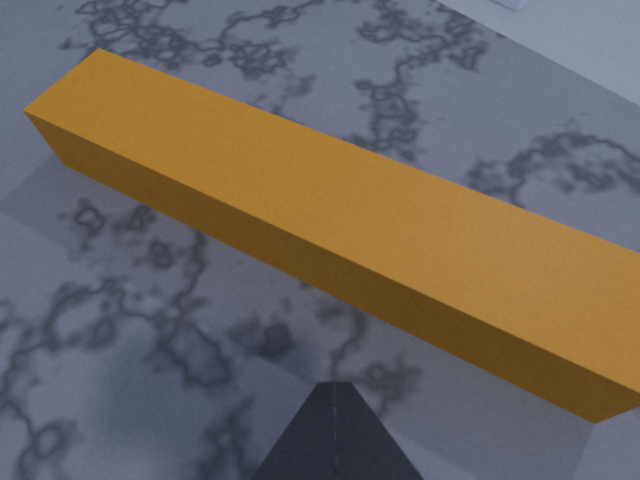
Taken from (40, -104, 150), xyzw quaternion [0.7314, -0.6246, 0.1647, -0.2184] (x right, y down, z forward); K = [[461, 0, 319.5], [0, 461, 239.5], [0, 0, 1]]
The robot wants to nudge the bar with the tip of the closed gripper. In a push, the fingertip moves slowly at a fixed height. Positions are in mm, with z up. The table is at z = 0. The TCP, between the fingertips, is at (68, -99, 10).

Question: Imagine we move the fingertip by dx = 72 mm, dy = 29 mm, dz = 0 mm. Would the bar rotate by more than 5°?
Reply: No

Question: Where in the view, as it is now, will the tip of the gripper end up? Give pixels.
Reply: (286, 199)
